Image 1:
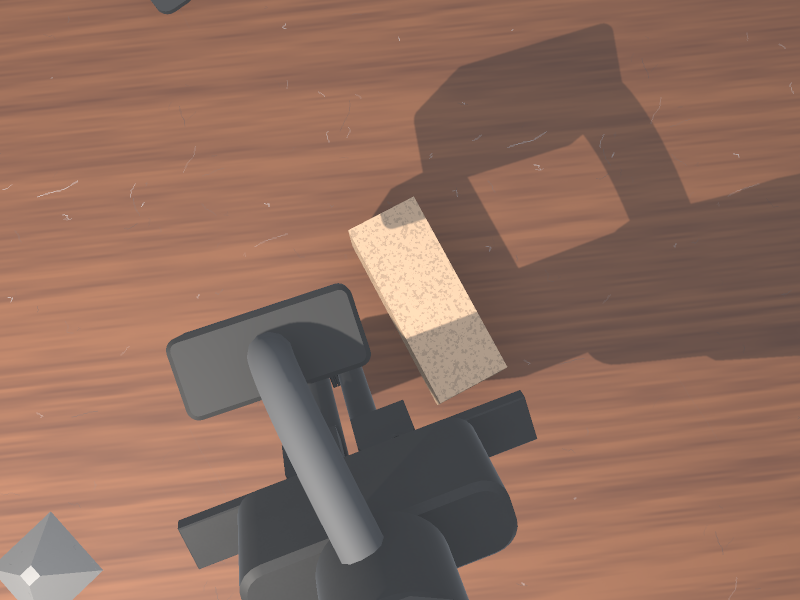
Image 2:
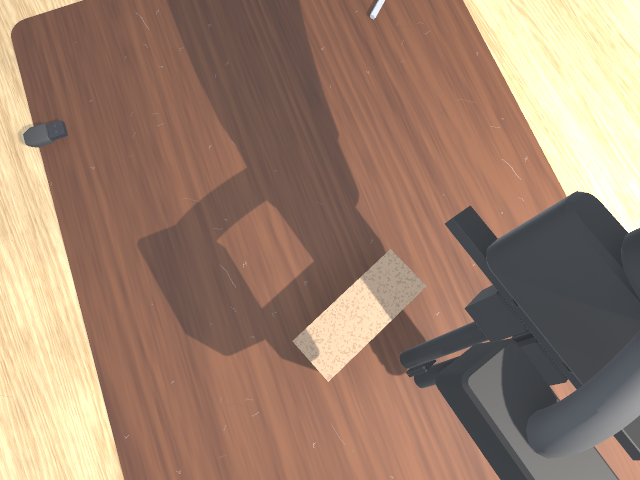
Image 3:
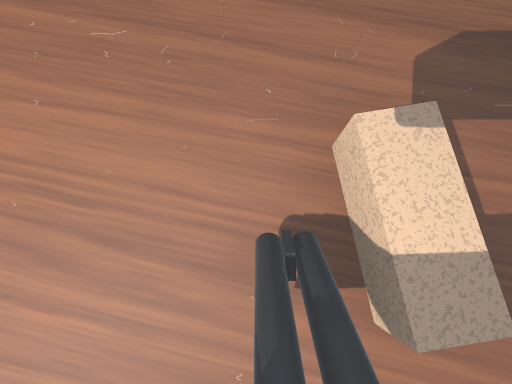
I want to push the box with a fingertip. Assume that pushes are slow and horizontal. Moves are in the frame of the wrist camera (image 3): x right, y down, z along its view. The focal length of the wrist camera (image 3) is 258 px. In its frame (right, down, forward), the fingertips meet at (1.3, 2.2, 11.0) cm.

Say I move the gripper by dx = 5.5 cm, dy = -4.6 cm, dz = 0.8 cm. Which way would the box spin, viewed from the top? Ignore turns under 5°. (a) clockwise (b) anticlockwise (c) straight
a
